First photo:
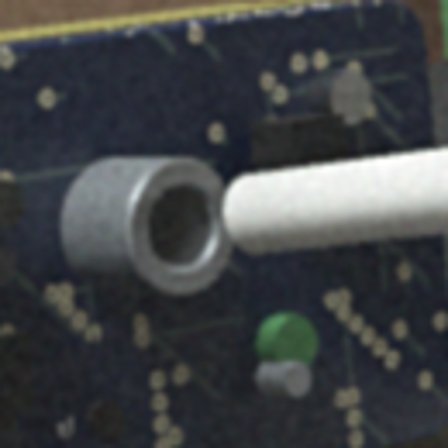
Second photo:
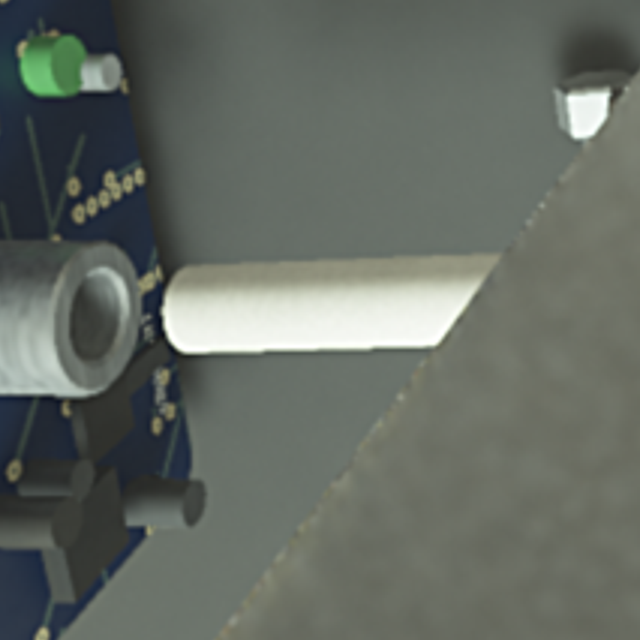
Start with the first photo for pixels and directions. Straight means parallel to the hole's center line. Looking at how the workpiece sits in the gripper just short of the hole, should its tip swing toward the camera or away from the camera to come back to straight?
Its tip should swing 4.1° away from the camera.
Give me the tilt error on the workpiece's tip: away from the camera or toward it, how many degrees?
Toward the camera, 4.1°
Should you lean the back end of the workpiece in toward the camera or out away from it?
toward
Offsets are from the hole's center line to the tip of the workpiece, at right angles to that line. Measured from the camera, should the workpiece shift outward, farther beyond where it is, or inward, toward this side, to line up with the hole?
Inward
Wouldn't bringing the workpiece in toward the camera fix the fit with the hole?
Yes
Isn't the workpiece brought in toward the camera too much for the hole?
No
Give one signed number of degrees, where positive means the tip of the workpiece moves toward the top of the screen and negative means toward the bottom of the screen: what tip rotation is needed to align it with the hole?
5.0
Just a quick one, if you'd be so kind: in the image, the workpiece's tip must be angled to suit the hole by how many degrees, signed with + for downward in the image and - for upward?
-5.0°
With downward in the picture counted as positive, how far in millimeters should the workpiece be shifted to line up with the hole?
+1 mm
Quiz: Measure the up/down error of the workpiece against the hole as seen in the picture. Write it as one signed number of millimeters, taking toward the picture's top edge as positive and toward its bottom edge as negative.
+1 mm
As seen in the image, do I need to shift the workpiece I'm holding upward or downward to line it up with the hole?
downward
